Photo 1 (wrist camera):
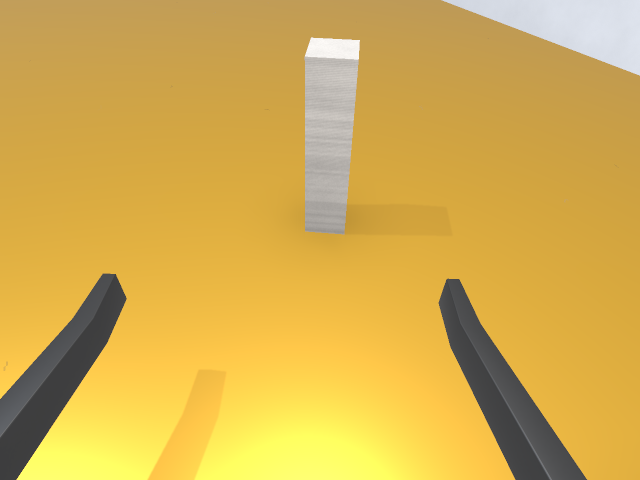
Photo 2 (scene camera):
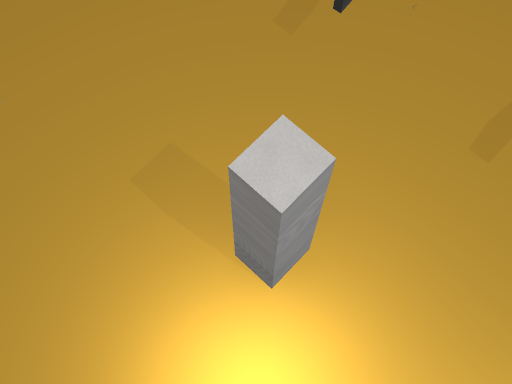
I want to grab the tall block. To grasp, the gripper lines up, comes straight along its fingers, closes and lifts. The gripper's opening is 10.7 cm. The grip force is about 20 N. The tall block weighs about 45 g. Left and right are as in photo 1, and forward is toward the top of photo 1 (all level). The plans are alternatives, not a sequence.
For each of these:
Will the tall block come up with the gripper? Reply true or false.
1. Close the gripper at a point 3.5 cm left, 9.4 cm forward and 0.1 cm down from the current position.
false
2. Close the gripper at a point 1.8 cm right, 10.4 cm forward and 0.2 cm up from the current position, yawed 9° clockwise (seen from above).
true
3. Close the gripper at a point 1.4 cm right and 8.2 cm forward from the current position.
false
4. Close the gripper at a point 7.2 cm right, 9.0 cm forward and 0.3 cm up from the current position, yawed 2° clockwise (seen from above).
false
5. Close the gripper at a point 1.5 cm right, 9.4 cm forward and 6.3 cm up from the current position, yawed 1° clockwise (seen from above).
false
